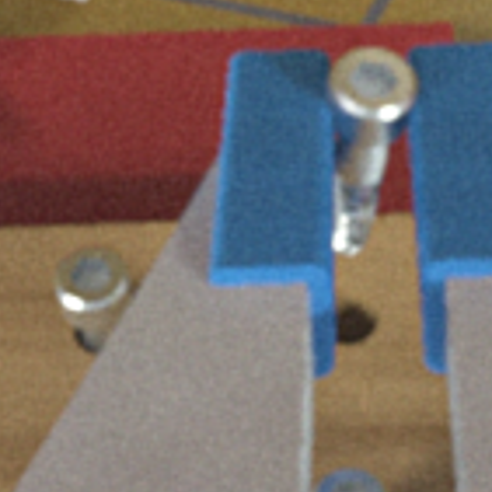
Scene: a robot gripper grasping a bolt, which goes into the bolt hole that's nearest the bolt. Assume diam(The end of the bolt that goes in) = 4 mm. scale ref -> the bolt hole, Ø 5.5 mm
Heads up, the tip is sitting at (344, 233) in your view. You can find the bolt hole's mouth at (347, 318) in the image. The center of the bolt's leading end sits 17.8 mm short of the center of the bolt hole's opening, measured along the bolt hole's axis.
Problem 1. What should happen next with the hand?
Tilt the bolt's tail end 7.9° left, pivoting on its tip. Shift the bolt 3 mm away from the camera. Then guide it straight in.
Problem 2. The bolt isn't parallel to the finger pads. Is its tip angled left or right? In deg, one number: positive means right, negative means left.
-7.9
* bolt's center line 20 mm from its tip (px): (374, 80)
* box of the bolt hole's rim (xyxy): [316, 290, 378, 346]
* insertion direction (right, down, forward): [0.01, 0.59, 0.80]
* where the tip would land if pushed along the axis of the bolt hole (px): (350, 343)
